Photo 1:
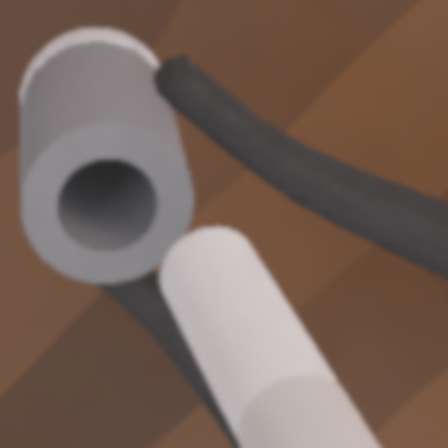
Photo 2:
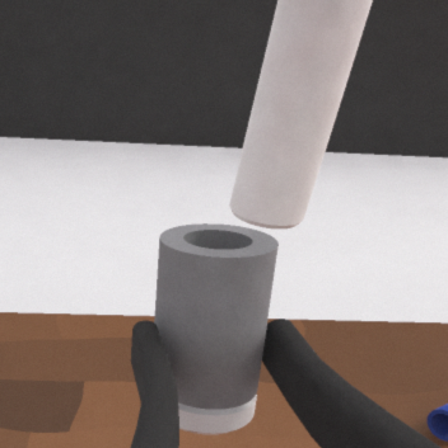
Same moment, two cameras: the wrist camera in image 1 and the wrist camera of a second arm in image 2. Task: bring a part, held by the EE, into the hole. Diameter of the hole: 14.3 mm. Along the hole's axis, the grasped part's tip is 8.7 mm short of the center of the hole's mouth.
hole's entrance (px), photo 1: (107, 206)
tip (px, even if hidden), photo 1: (205, 268)
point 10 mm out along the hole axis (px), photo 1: (111, 237)
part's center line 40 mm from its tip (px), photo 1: (299, 433)
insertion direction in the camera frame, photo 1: [-0.01, -0.59, 0.81]
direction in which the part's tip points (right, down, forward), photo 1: [-0.17, -0.61, 0.78]
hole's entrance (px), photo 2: (217, 239)
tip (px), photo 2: (264, 215)
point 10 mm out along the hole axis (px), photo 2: (222, 192)
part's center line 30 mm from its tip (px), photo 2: (312, 42)
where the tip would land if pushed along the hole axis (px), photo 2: (259, 259)
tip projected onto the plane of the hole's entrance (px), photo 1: (198, 240)
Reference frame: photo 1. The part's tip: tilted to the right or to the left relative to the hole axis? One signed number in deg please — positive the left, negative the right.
8.7
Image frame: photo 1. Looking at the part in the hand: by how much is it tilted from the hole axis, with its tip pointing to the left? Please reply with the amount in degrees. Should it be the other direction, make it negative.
8.7
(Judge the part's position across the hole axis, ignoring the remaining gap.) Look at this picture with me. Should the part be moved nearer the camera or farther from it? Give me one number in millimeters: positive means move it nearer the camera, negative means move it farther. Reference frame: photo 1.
+8 mm
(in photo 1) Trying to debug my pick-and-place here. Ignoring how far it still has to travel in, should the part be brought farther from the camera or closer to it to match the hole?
Closer
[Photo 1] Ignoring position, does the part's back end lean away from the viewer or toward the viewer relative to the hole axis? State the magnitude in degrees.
away, 4.1°
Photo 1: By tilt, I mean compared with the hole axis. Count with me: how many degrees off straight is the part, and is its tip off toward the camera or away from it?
4.1 degrees, toward the camera.
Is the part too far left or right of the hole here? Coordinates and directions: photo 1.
right
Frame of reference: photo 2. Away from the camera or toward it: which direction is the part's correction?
Away from the camera.
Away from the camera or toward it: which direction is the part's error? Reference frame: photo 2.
Toward the camera.
